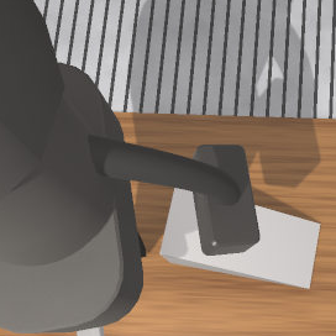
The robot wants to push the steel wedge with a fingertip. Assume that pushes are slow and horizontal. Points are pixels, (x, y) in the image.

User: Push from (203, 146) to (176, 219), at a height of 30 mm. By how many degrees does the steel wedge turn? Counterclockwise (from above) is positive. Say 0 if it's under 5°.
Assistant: 25
